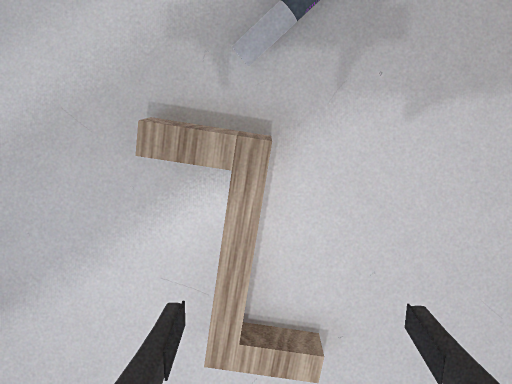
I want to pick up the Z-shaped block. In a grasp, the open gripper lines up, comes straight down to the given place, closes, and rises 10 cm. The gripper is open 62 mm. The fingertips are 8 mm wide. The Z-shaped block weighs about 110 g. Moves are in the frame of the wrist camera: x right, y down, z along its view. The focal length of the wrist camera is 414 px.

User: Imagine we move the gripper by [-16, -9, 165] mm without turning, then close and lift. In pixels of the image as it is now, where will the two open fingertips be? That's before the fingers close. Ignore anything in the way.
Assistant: [203, 229] and [294, 230]

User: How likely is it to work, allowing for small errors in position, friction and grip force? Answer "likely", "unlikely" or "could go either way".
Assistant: likely
